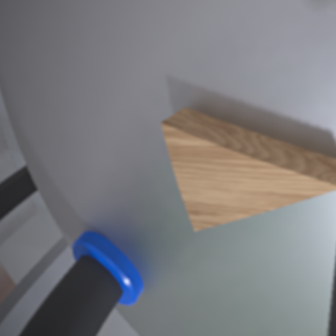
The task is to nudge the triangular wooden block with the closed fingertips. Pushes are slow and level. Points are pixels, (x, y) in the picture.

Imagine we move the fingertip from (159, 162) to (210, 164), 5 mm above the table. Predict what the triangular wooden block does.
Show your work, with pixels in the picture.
In the picture, it goes mostly right.
The center of mass is at (233, 173). Projected to the push's height, it's at (239, 165).
The push's line passes through the center of mass.
Pushing right, through the center of mass, slides it with almost no turn.
Answer: It slides along with almost no turn.
